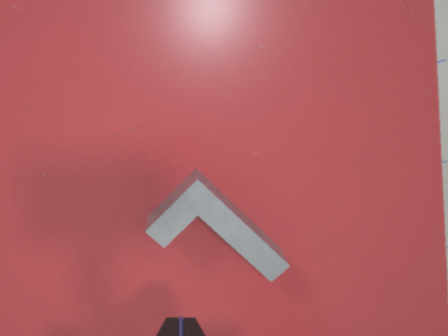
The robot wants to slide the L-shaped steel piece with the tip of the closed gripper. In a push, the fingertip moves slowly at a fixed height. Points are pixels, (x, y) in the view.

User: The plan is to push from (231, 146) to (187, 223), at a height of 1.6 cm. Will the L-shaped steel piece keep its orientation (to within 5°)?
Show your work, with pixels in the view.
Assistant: In the view, it goes mostly down.
The center of mass is at (216, 222).
The push's line passes left of the center of mass.
Pushing down, left of the center of mass, turns it counterclockwise.
Answer: No
